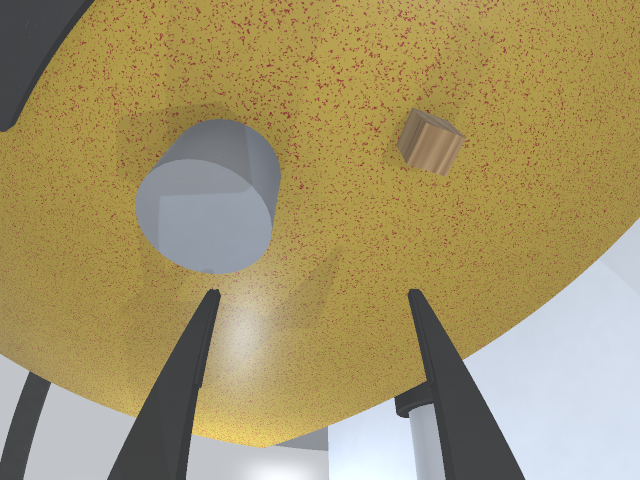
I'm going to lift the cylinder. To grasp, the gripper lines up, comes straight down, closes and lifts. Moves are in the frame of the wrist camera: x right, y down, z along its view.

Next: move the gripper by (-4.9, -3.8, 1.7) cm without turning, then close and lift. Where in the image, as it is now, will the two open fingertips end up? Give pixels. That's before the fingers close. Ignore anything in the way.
(140, 205) and (288, 201)

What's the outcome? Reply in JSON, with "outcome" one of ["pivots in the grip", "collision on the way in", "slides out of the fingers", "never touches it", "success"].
{"outcome": "success"}
